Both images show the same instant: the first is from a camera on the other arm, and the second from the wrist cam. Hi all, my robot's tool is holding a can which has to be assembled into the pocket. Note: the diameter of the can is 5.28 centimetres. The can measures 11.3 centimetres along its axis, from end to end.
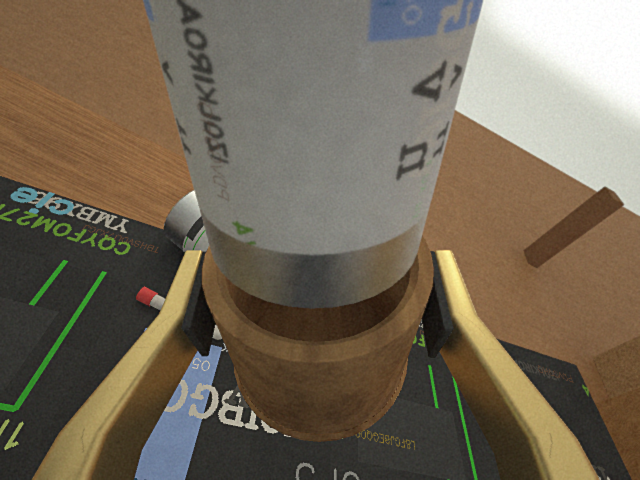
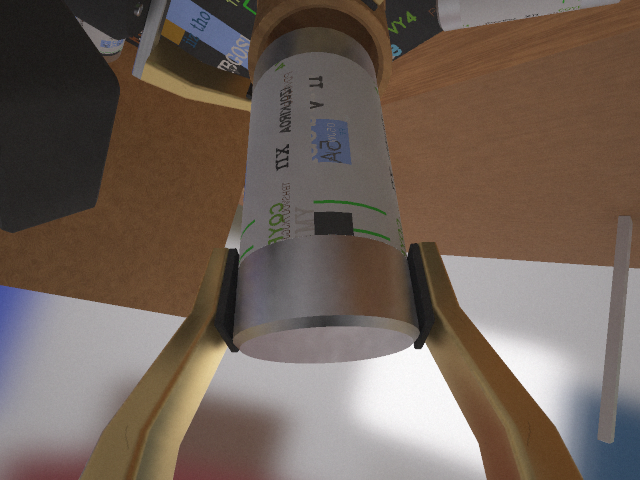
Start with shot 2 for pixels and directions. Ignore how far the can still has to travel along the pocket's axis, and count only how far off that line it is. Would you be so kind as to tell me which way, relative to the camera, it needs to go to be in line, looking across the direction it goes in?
Away from the camera
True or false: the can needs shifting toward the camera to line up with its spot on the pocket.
False
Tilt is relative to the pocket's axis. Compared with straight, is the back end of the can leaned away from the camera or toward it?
Away from the camera
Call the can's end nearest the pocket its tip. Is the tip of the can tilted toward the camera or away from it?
toward
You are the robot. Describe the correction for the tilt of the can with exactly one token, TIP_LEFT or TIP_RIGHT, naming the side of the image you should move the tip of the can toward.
TIP_RIGHT
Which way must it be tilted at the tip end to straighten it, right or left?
right
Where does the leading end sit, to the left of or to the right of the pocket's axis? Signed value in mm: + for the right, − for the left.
-2.3
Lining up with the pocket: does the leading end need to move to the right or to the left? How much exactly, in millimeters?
2.3 mm right
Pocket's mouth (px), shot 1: (317, 253)
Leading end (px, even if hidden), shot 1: (314, 232)
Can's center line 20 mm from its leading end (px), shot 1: (314, 163)
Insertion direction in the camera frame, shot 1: [0.02, 0.70, 0.71]
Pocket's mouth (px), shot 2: (320, 73)
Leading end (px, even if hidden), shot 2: (314, 84)
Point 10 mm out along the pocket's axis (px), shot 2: (319, 86)
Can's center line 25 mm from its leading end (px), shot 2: (316, 125)
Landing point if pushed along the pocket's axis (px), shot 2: (315, 69)
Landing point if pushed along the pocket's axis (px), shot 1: (315, 261)
